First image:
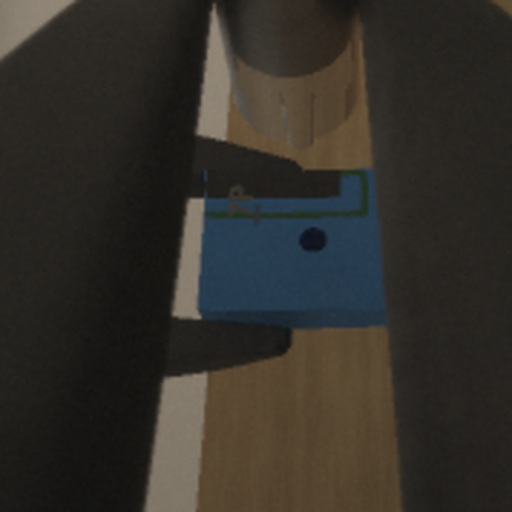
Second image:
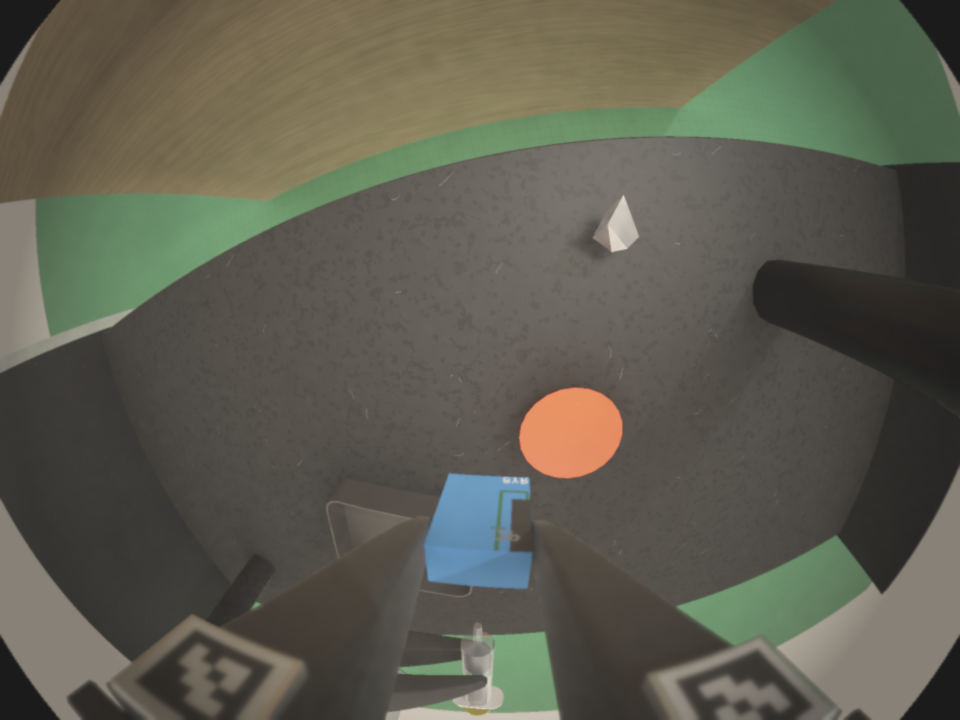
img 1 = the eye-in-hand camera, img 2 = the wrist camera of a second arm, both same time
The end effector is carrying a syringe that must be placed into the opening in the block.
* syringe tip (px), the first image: (301, 138)
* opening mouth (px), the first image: (313, 239)
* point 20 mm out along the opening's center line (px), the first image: (310, 205)
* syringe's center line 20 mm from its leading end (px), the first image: (295, 76)
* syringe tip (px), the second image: (477, 625)
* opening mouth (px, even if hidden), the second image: (482, 542)
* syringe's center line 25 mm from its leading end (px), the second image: (477, 651)
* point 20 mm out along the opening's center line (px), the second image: (482, 579)
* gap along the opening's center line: 53.4 mm
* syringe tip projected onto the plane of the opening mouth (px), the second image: (478, 542)
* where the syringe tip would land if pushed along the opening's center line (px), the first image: (312, 247)
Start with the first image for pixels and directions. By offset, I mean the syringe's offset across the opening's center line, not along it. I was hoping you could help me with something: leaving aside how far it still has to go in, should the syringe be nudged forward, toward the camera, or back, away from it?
back
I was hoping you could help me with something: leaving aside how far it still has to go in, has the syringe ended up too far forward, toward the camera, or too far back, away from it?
forward
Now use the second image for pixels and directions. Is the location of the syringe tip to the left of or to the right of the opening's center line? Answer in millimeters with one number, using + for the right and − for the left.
-1.6
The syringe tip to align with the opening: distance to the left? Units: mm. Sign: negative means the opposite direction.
-1.6
